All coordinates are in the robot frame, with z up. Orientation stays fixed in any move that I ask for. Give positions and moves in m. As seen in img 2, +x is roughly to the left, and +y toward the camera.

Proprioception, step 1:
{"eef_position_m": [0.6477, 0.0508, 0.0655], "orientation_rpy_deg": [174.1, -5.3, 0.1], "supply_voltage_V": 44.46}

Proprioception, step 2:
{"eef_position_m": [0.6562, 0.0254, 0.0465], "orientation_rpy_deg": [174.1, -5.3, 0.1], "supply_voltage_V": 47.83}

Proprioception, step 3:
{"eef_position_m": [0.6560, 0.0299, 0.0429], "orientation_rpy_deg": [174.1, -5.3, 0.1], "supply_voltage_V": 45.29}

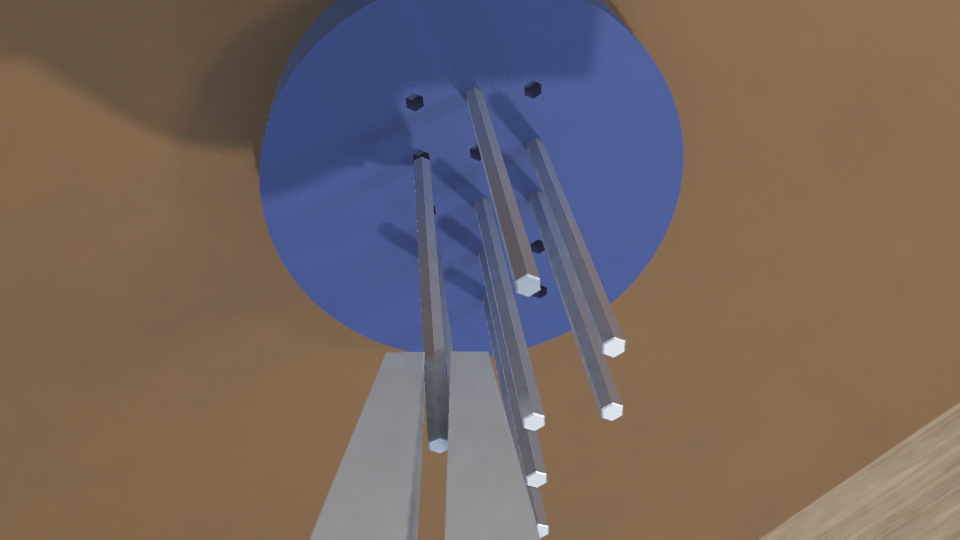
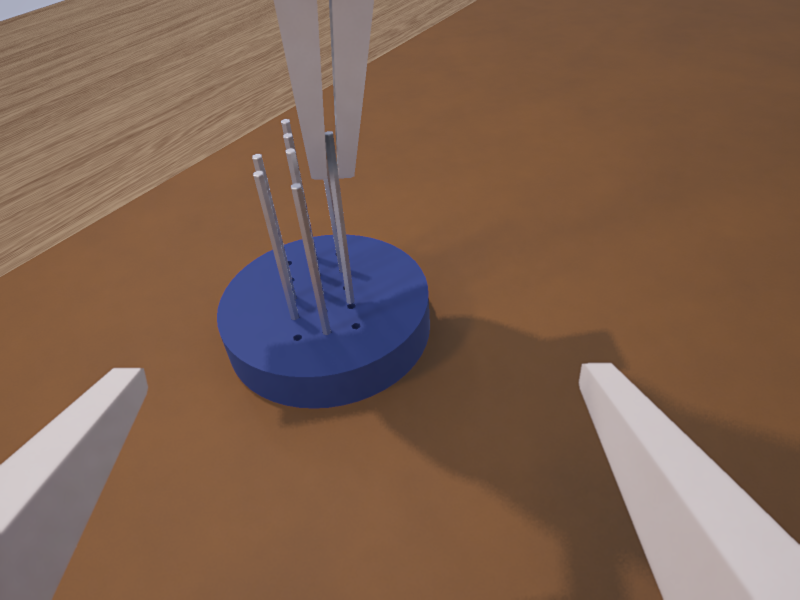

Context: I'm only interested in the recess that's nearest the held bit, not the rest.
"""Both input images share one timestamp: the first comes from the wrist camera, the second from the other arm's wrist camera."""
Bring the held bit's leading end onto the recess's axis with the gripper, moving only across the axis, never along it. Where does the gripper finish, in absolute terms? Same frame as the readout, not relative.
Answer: [0.6560, 0.0299, 0.0429]
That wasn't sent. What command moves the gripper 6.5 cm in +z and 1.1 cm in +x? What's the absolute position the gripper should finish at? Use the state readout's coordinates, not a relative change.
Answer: [0.6670, 0.0299, 0.1079]
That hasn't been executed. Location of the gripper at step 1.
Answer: [0.6477, 0.0508, 0.0655]
